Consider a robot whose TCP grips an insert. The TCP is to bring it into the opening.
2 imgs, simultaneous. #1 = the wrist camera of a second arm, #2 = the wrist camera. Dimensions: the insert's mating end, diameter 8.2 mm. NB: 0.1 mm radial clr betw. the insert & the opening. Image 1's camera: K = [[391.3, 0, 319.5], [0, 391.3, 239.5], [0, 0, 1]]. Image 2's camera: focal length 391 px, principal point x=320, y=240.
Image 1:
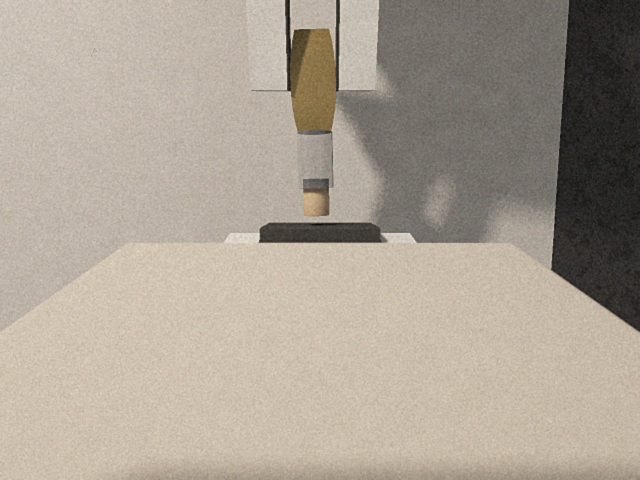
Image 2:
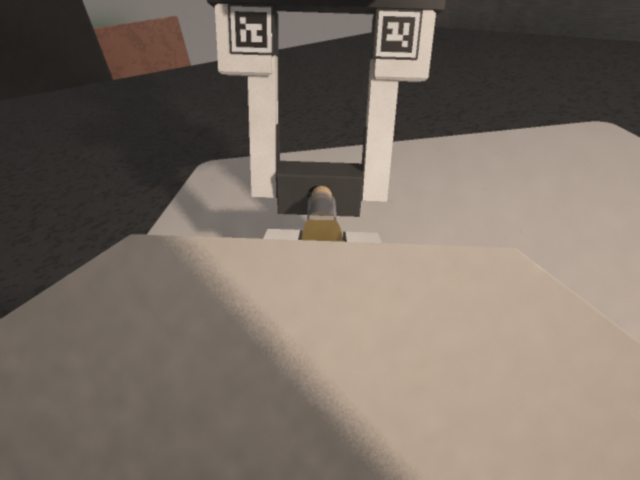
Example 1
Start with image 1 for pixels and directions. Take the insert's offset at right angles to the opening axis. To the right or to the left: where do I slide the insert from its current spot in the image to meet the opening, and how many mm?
To the right, 2 mm
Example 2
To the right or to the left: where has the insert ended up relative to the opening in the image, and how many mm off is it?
To the left, 2 mm
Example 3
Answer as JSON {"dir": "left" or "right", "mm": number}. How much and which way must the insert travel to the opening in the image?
{"dir": "right", "mm": 2}
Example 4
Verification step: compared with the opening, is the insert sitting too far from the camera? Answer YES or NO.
NO
